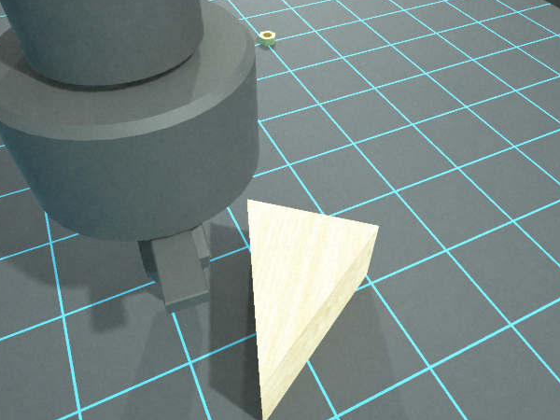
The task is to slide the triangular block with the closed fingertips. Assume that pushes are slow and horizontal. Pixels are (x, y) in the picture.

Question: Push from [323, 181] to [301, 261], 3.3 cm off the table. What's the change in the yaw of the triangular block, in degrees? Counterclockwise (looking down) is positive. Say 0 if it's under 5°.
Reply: 0

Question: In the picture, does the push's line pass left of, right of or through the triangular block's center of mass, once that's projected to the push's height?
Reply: Through it
